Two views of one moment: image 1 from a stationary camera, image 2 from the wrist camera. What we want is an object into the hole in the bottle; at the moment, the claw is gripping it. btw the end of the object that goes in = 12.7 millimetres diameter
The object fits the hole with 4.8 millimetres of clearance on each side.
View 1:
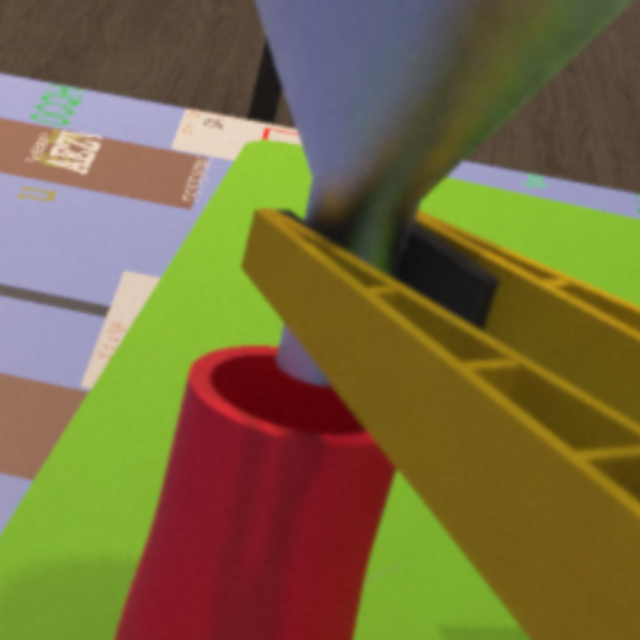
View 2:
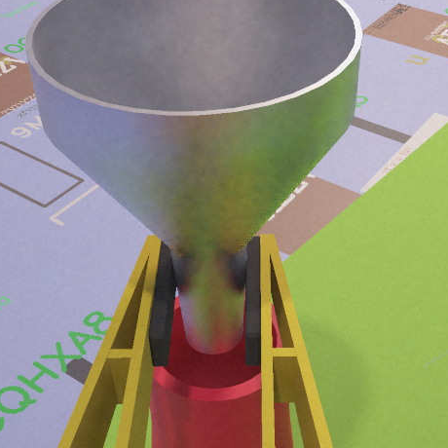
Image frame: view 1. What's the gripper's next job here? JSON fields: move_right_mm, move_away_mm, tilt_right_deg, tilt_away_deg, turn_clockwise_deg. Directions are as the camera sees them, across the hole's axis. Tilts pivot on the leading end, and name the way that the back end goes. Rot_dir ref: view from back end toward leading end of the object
{"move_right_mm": -1.3, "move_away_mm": 2.0, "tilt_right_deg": 0, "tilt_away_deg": 0, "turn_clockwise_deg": 0}
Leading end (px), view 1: x=318, y=367
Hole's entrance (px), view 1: x=299, y=393
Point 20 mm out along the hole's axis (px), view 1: x=341, y=238
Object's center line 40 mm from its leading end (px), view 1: x=408, y=35
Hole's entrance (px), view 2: x=216, y=339
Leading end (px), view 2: x=214, y=332
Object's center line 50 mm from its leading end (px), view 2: x=199, y=84
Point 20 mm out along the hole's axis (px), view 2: x=211, y=259
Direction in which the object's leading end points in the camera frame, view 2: [0.00, 0.77, 0.63]
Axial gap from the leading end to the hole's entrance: 4.6 mm
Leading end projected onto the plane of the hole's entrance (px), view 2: x=215, y=349
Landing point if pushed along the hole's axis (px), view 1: x=309, y=401
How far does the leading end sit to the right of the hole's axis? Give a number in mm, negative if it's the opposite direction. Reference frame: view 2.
-0.3
